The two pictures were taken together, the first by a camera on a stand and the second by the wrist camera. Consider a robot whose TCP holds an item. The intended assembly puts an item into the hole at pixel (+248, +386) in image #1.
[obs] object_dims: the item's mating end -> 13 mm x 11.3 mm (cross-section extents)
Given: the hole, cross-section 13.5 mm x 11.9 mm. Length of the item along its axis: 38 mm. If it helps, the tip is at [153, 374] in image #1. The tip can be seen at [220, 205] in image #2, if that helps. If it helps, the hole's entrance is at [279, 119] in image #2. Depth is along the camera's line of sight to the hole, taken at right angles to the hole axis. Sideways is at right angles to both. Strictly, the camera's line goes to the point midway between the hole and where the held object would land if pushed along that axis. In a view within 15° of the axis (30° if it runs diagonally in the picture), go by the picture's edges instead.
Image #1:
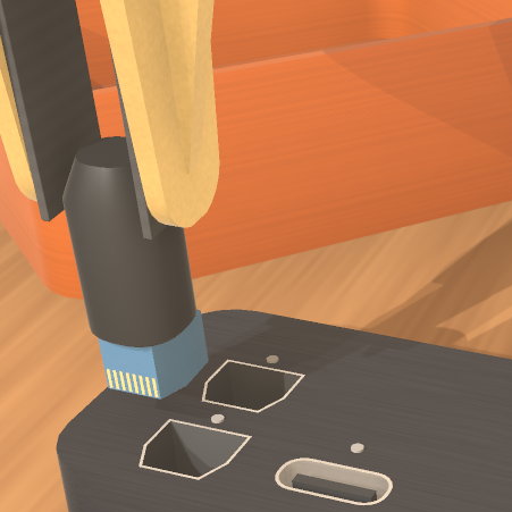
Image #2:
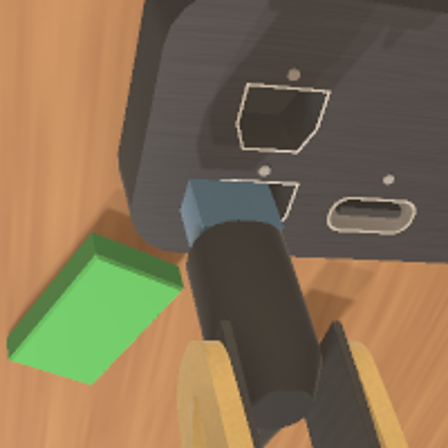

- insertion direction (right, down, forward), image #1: [-0.03, 0.85, 0.53]
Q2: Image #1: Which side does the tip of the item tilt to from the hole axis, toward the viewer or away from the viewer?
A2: away
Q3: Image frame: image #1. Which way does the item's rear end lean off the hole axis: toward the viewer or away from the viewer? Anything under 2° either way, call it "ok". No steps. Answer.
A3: toward
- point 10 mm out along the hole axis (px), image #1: [243, 334]
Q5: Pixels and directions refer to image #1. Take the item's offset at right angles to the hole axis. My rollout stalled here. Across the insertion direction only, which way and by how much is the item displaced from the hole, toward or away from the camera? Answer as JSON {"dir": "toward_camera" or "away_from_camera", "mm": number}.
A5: {"dir": "toward_camera", "mm": 5.2}
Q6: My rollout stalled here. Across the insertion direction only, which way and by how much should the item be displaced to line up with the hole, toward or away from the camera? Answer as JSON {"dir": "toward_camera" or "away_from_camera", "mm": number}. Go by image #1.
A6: {"dir": "away_from_camera", "mm": 5.2}
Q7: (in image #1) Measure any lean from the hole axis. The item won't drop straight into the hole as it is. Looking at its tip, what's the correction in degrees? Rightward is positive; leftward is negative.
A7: -2°
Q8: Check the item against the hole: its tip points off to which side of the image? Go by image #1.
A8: Right
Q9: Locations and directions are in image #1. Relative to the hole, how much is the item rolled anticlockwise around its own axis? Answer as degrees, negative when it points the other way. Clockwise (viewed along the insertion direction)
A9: 0
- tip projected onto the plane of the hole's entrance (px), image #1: [159, 414]
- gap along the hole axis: 7.6 mm
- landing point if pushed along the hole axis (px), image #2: [209, 175]
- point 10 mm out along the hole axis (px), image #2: [298, 158]
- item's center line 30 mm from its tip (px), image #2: [264, 359]
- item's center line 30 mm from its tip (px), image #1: [122, 204]
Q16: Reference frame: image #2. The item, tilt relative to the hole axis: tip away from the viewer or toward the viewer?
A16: toward
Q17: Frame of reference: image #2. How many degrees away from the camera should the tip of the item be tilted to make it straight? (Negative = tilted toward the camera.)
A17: 3°
